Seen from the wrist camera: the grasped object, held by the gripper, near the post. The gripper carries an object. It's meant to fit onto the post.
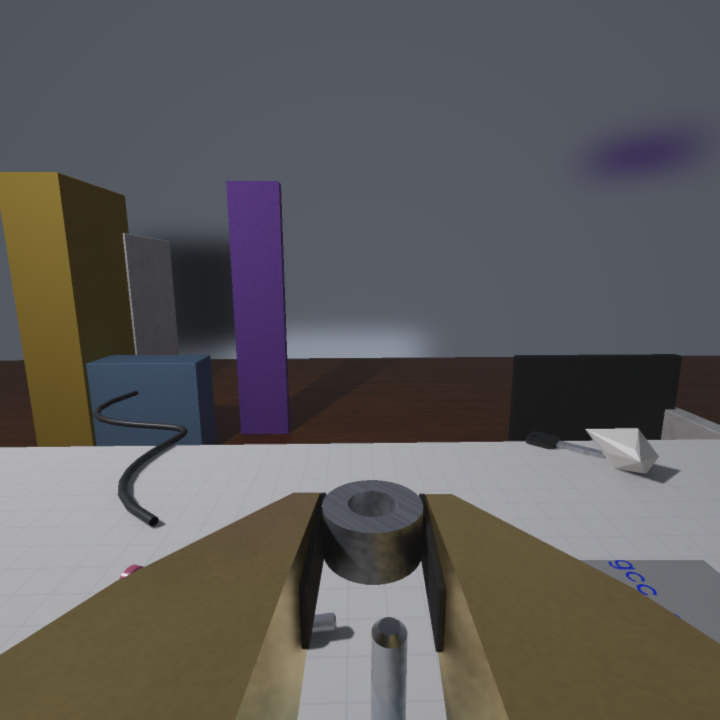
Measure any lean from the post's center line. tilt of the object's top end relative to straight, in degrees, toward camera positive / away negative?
-2°
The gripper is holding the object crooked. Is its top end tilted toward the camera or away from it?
away
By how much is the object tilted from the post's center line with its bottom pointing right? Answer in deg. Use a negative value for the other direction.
0
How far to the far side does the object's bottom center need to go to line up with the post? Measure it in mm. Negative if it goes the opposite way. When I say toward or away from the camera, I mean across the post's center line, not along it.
-2.8
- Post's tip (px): [389, 626]
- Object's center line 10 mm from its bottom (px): [372, 503]
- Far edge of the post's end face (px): [389, 617]
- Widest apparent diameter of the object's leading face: 99 px
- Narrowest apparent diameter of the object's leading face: 63 px
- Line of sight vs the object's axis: 55 degrees
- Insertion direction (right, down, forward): [0.00, 0.98, 0.18]
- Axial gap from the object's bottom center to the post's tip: 14.4 mm
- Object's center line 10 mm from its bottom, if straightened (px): [372, 504]
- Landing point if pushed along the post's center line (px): [372, 613]
